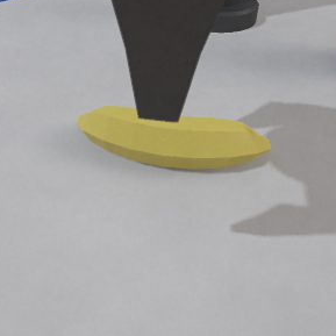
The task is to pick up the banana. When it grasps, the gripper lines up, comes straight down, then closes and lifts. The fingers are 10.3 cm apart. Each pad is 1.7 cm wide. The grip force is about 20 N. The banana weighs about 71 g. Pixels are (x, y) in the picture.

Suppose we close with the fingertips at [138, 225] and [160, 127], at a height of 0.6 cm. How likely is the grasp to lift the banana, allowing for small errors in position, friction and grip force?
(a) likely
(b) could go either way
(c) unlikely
a
